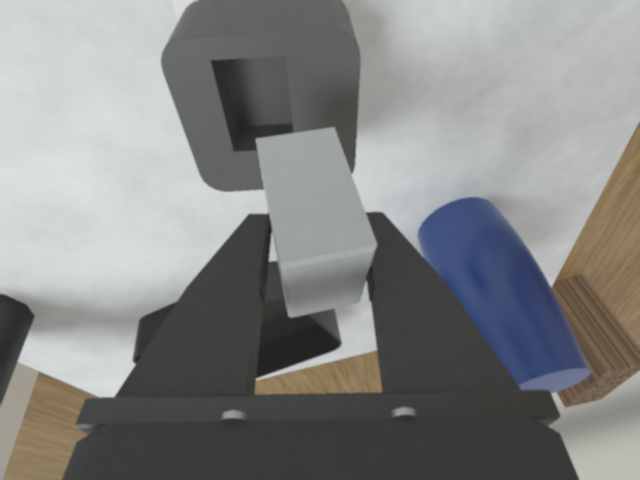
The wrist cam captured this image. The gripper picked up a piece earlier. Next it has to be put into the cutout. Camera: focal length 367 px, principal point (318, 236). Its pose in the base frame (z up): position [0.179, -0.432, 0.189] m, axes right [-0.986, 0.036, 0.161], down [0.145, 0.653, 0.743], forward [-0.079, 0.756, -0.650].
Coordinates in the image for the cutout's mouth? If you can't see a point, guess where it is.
(256, 108)
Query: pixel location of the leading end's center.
(296, 171)
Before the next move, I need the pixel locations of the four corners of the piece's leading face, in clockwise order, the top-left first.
(259, 138), (329, 128), (325, 196), (269, 206)
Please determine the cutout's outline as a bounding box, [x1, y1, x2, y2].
[210, 55, 294, 151]
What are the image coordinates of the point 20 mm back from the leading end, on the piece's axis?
(308, 213)
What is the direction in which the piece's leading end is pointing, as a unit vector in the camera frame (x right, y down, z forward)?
[-0.23, -0.83, 0.51]
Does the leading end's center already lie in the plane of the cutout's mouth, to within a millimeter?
No
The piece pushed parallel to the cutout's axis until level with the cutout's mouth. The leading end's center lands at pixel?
(295, 120)
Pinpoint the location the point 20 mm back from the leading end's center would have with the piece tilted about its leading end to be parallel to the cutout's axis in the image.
(297, 208)
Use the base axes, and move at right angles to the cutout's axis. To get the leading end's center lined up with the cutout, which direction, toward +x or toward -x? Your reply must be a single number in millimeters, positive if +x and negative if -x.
15.6
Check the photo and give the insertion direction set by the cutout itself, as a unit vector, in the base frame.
[-0.11, 0.00, -0.99]
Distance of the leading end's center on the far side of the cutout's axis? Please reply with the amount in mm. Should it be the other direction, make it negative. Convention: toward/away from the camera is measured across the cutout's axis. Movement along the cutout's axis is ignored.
4.0
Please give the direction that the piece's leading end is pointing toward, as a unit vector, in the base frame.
[0.06, -0.16, -0.98]
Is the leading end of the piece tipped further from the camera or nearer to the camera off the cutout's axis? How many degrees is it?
Nearer, 8 degrees
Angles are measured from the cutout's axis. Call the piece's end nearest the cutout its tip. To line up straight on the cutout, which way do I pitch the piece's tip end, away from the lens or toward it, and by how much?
Away from the lens, 8°
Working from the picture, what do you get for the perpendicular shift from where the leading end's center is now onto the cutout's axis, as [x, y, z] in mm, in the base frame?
[15.6, -6.5, -1.7]
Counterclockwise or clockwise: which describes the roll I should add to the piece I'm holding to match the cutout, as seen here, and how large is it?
Counterclockwise, 2°.
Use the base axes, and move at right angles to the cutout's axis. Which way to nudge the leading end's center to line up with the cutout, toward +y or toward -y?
-y
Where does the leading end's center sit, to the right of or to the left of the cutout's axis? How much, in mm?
Right, 16.5 mm
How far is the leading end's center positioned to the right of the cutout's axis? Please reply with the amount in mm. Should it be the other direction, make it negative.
16.5
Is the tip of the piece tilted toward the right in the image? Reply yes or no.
no
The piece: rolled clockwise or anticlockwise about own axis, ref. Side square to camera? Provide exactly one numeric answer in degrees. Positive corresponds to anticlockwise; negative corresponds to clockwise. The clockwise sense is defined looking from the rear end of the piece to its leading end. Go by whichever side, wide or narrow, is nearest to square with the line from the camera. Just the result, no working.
-8
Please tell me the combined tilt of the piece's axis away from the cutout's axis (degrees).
13 degrees
